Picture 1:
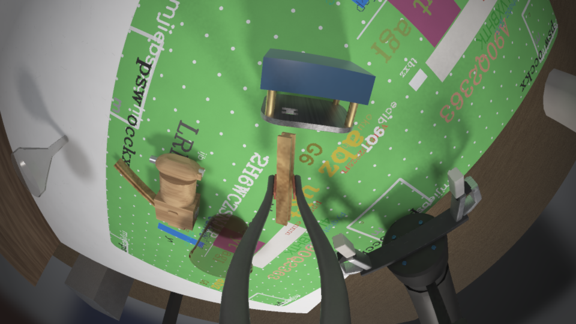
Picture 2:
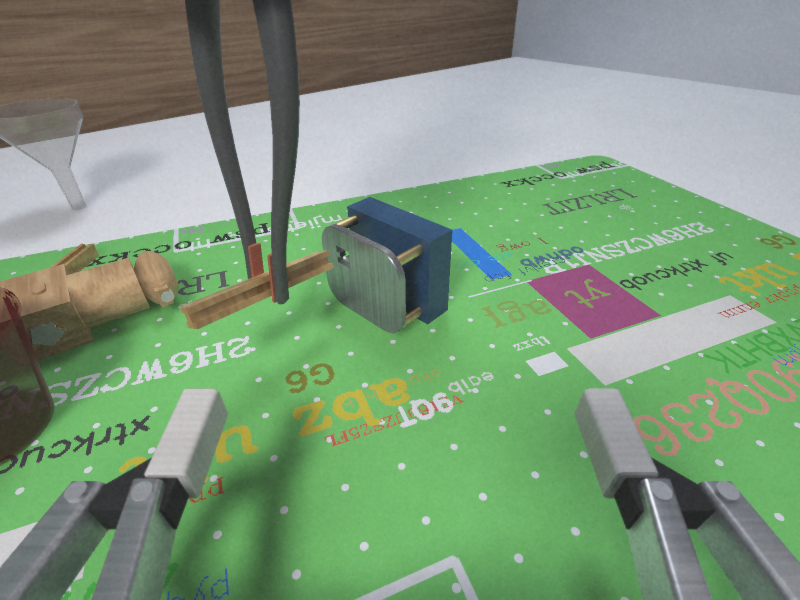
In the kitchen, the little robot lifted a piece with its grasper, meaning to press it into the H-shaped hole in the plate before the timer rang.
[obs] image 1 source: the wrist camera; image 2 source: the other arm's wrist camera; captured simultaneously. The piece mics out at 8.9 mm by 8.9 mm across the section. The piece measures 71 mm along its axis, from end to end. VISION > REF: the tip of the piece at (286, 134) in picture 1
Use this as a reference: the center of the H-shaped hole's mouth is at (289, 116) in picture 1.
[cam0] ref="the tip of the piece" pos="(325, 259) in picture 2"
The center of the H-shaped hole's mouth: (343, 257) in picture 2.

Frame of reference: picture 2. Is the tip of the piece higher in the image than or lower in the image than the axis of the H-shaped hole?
Higher

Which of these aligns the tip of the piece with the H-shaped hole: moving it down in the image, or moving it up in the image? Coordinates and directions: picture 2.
Down

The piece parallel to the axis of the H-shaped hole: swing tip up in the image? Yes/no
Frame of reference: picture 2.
Yes

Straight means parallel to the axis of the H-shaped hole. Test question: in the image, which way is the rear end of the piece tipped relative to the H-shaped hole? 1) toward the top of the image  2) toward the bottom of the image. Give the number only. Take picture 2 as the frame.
1

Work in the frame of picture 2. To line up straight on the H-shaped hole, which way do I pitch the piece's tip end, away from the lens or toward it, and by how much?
Toward the lens, 8°

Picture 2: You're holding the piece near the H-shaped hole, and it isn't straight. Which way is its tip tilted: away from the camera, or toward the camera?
away

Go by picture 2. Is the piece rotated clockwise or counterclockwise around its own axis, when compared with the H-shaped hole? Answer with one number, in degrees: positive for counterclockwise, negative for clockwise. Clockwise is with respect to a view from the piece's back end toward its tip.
23

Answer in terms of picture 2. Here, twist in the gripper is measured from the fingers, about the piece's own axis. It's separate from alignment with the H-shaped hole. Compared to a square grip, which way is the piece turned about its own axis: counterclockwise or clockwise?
Counterclockwise

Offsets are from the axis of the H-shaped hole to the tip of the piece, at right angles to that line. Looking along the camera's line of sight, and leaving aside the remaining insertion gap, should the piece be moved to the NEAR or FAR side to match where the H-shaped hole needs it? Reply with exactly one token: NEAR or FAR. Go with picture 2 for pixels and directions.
FAR

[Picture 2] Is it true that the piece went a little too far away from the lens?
No
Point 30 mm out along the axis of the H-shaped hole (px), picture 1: (282, 157)
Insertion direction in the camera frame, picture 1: [0.14, -0.83, -0.54]
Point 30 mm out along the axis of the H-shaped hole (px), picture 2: (294, 281)
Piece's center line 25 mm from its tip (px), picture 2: (284, 276)
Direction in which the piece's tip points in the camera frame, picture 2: [0.62, -0.38, 0.69]
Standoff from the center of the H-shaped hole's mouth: 10.9 mm
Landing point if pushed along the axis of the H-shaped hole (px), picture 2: (342, 251)
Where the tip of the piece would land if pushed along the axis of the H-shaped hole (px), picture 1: (289, 118)

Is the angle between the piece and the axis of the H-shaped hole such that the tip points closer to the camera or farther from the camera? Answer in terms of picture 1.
Farther

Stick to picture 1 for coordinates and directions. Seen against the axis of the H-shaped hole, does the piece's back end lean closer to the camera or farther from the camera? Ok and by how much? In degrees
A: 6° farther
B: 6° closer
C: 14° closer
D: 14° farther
B
